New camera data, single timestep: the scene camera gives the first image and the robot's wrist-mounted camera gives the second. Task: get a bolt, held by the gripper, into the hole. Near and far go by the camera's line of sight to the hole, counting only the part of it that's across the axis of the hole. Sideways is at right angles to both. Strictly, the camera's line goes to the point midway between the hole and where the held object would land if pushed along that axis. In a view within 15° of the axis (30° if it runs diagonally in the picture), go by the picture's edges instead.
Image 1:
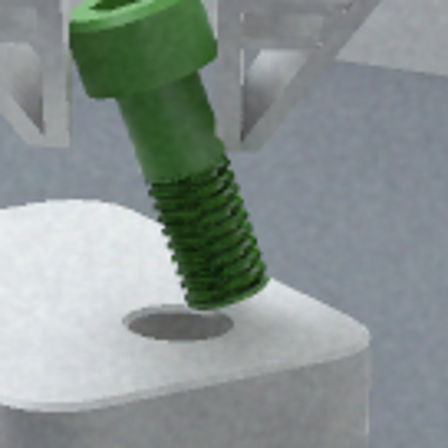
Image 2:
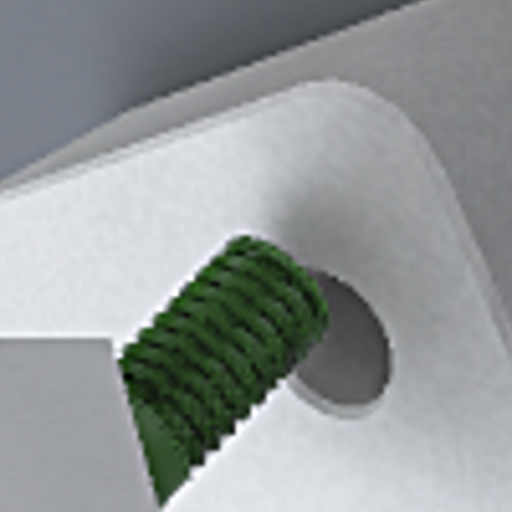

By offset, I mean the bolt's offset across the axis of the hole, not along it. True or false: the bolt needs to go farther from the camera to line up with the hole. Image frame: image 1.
False
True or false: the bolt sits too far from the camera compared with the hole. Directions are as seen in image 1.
True
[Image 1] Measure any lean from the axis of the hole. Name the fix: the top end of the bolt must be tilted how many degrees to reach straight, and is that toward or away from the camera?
2 degrees toward the camera
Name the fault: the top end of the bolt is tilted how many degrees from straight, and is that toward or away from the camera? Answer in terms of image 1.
2 degrees away from the camera
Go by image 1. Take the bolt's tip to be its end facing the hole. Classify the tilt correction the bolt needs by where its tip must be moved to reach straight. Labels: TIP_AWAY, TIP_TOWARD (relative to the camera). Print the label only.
TIP_AWAY
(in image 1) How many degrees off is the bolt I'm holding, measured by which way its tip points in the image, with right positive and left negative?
19°
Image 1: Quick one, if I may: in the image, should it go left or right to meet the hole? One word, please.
left
